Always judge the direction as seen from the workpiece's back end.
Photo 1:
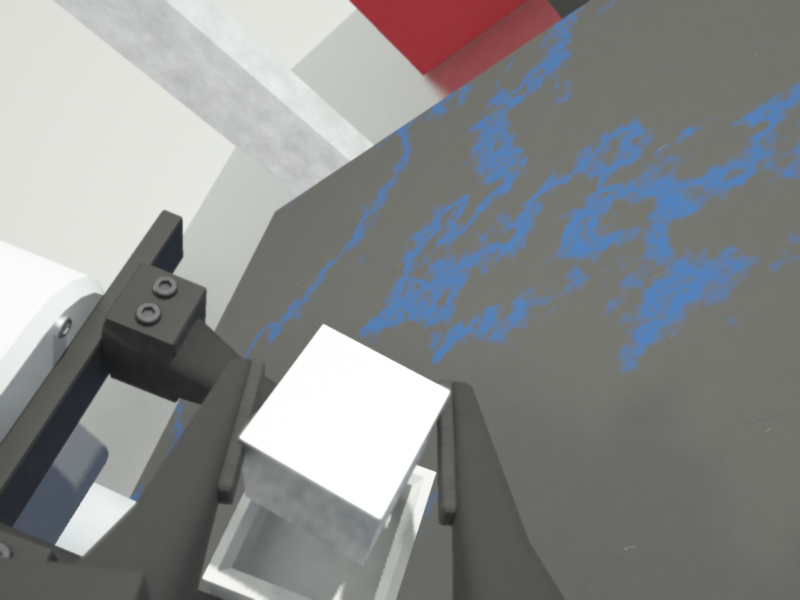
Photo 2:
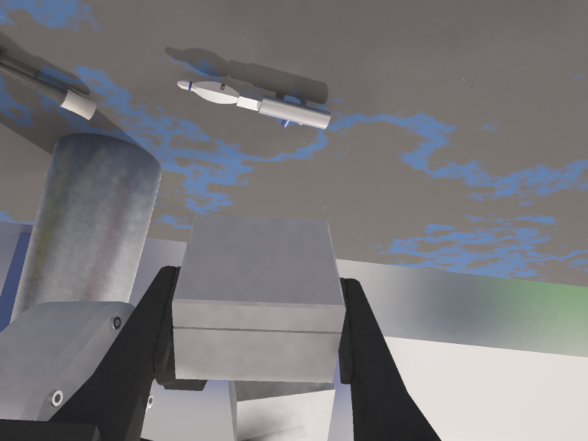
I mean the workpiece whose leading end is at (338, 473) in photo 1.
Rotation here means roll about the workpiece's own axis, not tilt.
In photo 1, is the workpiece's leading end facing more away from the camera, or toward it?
away

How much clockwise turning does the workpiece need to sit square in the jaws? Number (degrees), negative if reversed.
-24.0
